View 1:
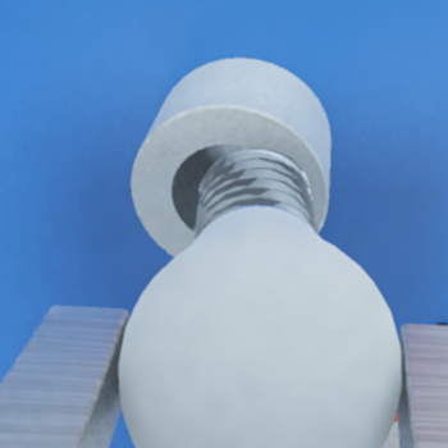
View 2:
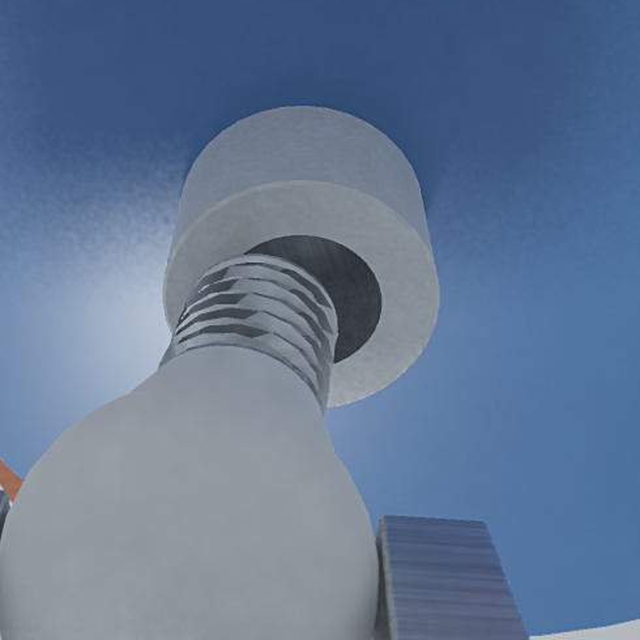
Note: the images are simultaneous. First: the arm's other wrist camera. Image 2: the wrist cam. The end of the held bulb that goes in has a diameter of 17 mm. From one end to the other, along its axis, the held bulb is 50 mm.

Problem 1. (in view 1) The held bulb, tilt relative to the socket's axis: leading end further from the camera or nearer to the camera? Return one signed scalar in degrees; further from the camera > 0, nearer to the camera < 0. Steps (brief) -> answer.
Leading end at (254,195)
30 mm back along its center line: (260,330)
If it were straight, that would be at (226,331)
The difference has a component of 6.4 px nearer to the camera
At about 6.86 px/mm, that's 6.4 / 6.86 = 0.9 mm
Its rear end leans asin(0.9 / 30) = 2° that way, so its leading end points further from the camera
Final answer: 2
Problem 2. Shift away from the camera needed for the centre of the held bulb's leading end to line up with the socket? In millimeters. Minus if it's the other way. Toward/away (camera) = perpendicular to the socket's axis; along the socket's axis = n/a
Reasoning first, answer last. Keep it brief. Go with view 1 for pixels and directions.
View 1: leading end at (254,195), socket at (229,196)
View 2: leading end at (262,316), socket at (300,305)
Let g be the gap along the axis, d the offset away from view 1's camera, and s the offset to the right in view 1
s ≈ 3.7 mm
In view 1 it looks -1.0 mm out along the axis: 0.53 g + 0.85 d - 0.03 s = -1.0
In view 2 it looks 1.3 mm out along the axis: 0.56 g - 0.8 d - 0.22 s = 1.3
Solving: g = 1.2 mm, d = -1.8 mm
Final answer: 1.8
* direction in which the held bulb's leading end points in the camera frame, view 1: [-0.08, -0.45, 0.89]
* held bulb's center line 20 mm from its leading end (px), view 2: (227,440)
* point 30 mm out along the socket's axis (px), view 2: (297,508)
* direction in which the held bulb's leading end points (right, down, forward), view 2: [0.17, -0.52, 0.84]
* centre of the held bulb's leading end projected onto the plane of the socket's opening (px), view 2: (263,310)
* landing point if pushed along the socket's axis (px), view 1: (255,191)
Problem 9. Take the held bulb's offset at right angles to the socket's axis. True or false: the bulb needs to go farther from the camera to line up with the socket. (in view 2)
False
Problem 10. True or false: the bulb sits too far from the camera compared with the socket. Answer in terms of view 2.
True
